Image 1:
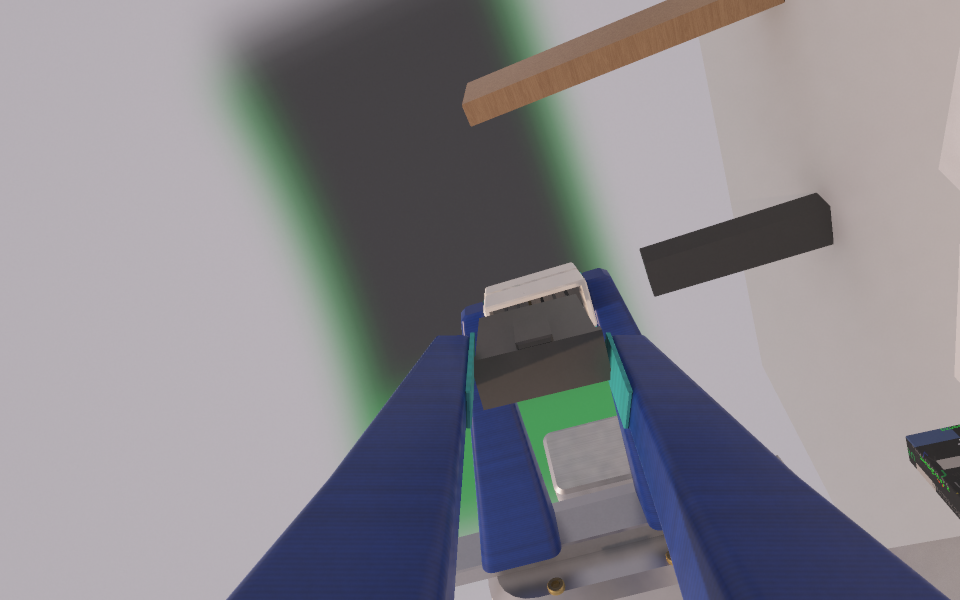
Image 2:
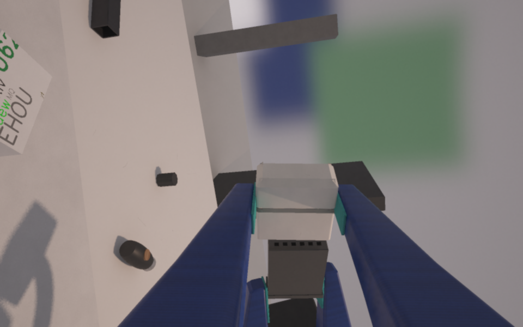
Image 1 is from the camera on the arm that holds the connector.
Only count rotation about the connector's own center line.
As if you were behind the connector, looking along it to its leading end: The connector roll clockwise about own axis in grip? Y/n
No

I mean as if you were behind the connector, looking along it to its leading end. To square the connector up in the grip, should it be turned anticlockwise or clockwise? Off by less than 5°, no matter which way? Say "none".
Clockwise

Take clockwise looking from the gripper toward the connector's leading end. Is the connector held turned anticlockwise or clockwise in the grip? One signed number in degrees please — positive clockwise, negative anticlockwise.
-14

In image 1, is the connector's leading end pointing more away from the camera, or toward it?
Away

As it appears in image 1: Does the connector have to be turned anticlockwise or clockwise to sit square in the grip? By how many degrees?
Clockwise, 14°
